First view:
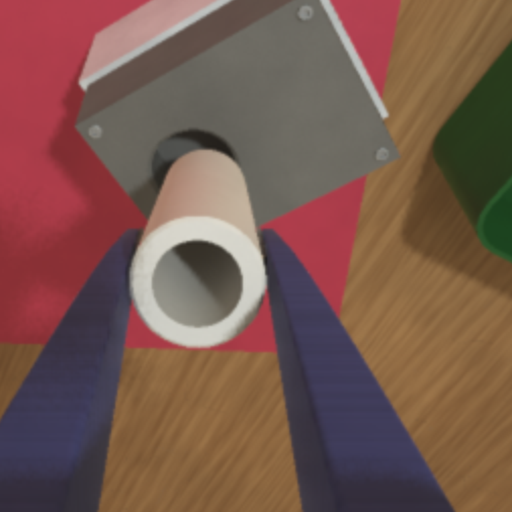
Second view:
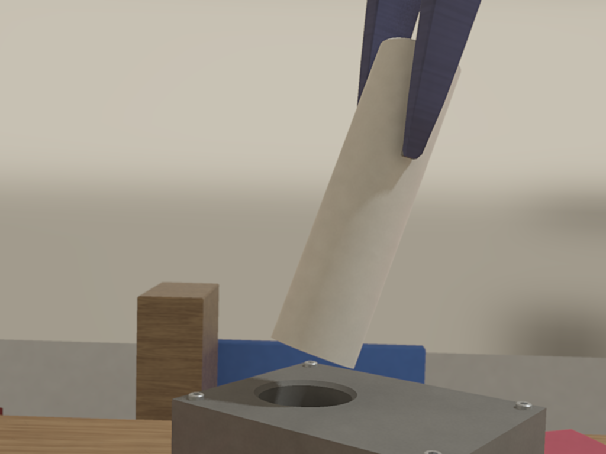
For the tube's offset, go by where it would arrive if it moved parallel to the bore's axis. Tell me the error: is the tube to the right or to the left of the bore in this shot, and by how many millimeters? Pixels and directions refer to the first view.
To the right, 4.2 millimeters
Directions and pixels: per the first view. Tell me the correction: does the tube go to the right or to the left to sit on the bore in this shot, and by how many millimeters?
To the left, 4.2 millimeters
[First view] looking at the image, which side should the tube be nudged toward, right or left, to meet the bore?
left
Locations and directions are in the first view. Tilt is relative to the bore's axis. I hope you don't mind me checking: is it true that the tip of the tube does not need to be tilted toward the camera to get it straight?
No
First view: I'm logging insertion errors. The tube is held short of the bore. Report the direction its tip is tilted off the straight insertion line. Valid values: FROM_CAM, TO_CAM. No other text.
FROM_CAM
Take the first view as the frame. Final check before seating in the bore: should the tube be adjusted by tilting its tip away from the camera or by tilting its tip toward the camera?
It should be adjusted by tilting its tip 21° toward the camera.
